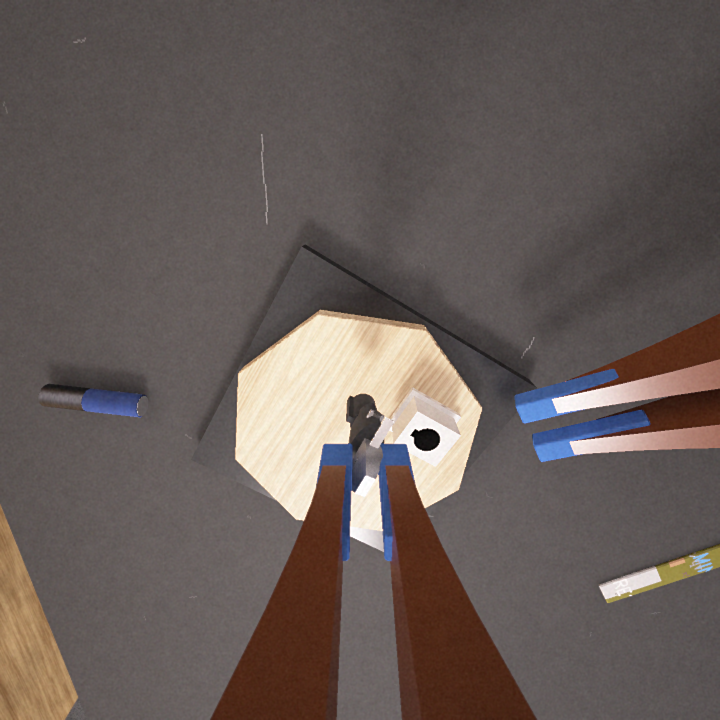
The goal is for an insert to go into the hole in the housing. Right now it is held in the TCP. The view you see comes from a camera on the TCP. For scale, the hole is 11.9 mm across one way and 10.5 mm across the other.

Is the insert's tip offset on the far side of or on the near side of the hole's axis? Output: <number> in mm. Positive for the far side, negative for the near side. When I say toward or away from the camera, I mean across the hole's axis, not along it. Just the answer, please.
-18.3

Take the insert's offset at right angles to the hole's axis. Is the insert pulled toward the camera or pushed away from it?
pulled

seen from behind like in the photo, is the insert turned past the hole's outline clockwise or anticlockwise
anticlockwise

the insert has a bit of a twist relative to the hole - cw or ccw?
ccw

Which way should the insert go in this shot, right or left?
It should go right.

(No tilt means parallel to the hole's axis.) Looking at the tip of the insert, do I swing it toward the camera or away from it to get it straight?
Away

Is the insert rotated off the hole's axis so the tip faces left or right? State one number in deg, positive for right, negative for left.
-2.0
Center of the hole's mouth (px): (426, 439)
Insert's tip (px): (362, 403)
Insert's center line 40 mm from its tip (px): (364, 473)
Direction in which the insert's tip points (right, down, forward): [-0.01, -0.39, 0.92]

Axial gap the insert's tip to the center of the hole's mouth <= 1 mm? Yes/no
Yes
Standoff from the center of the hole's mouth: 0.3 mm
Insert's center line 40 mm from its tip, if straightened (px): (359, 470)
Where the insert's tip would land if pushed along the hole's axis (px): (362, 403)
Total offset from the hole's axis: 29.1 mm
